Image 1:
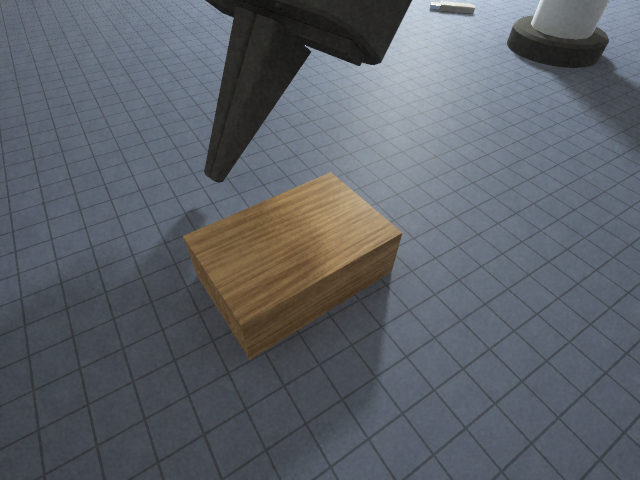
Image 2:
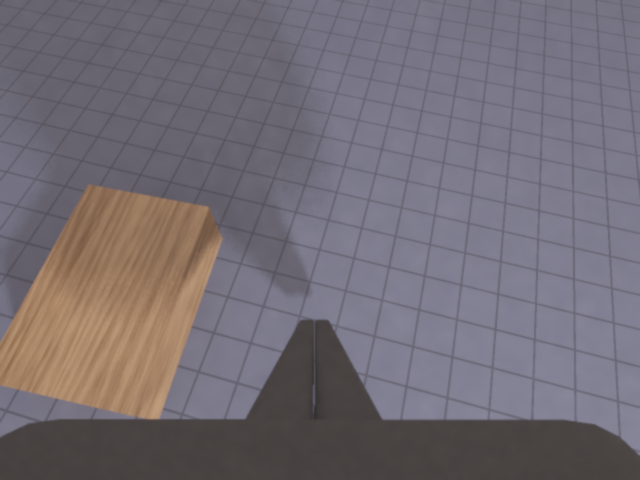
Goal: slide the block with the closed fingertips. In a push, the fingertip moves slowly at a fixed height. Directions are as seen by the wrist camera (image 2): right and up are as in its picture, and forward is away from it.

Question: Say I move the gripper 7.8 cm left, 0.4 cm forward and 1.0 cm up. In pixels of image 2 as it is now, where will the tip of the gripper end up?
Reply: (122, 299)

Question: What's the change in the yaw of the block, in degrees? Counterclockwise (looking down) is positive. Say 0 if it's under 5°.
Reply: 0

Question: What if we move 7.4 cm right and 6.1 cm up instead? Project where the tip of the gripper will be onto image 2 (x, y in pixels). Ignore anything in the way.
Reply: (499, 172)
